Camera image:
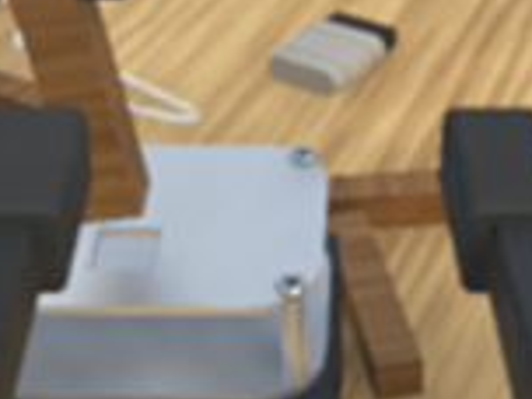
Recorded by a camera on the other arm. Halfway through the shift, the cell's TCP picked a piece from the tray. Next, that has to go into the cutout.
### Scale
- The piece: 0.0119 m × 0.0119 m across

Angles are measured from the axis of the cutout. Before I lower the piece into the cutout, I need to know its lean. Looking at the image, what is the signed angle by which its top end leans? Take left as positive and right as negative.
8°
